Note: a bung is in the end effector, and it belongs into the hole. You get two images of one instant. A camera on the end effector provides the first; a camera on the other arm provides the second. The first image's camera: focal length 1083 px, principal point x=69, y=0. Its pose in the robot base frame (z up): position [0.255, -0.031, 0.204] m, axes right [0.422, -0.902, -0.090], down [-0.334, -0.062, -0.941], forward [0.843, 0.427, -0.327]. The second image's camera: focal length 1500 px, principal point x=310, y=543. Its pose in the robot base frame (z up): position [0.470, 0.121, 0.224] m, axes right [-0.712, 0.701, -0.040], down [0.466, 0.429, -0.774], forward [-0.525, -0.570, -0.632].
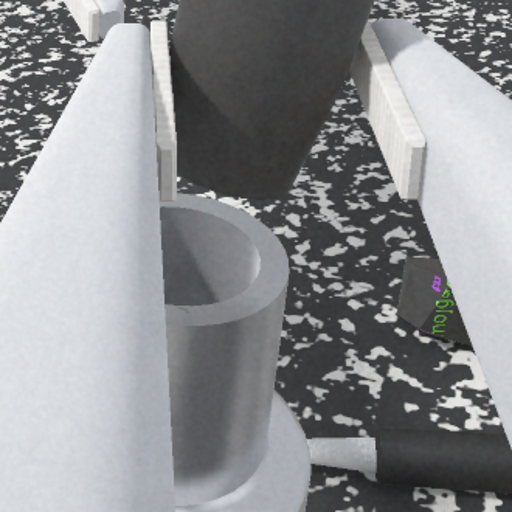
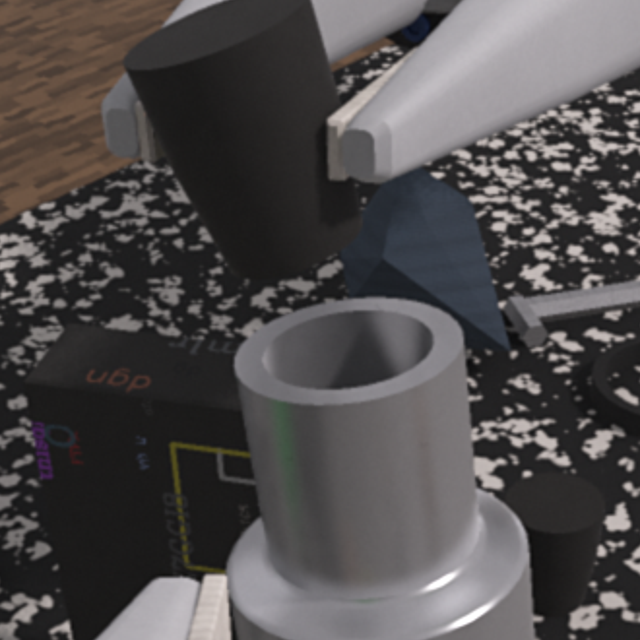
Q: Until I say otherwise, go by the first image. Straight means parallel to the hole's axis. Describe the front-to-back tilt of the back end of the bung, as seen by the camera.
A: Leaning away from the camera
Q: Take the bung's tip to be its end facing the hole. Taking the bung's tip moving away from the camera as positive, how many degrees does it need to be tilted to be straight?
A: 6°
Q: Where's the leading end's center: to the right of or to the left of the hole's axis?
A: Right
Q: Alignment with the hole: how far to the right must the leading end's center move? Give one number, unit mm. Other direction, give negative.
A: -4.9
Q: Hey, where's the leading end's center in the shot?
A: x=225, y=163
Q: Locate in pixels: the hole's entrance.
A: x=176, y=252
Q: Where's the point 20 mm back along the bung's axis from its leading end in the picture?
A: x=271, y=8
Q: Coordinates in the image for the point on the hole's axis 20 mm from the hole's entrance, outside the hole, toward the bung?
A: x=188, y=109
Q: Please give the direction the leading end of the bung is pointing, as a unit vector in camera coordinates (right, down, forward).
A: [-0.22, 0.93, 0.31]
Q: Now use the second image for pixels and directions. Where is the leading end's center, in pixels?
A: x=295, y=244
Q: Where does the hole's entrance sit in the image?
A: x=347, y=348
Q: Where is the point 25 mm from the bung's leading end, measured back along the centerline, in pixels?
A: x=218, y=35
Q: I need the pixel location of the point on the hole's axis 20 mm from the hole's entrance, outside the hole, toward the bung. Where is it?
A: x=326, y=187
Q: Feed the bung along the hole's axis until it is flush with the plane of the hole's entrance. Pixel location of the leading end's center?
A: x=310, y=345
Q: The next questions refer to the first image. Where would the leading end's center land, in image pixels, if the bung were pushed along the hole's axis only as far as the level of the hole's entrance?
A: x=216, y=255
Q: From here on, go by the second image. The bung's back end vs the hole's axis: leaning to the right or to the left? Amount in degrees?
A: Left, 11°
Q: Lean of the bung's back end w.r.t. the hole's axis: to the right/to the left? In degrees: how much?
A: Left, 11°
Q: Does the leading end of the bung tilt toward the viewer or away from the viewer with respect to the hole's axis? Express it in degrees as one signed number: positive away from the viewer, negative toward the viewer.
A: -1
